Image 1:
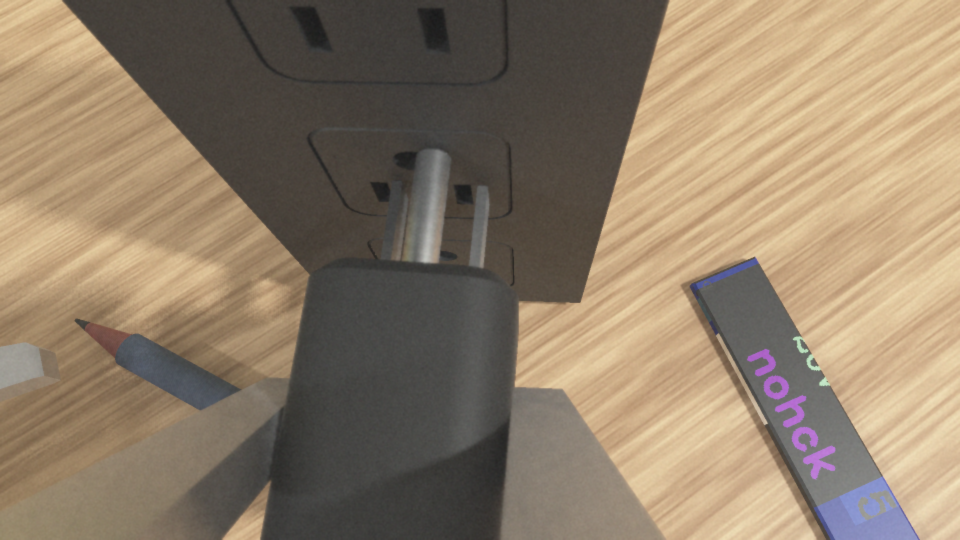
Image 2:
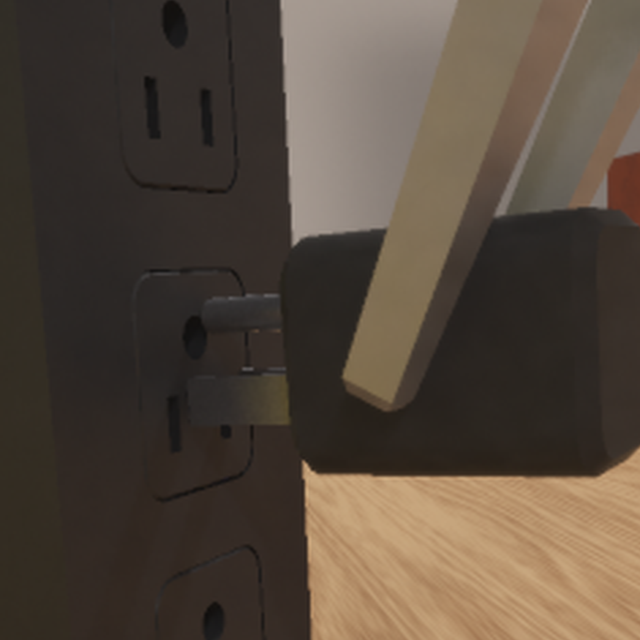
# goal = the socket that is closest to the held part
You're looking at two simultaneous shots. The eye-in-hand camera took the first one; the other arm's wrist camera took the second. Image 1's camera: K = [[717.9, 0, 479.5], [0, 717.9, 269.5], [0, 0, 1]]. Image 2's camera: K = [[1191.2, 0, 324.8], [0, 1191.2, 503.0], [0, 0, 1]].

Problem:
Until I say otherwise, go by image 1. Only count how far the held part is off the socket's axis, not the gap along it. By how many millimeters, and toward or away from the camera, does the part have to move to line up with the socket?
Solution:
3.1 mm away from the camera.
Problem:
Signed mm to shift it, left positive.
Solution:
2.8 mm
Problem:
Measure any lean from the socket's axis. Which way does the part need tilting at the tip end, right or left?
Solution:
Left
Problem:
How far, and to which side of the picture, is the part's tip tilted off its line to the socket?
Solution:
2° to the right
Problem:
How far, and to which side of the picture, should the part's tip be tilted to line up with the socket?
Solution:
2° to the left
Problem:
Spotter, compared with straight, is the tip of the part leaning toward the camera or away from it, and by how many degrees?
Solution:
Away from the camera, 2°
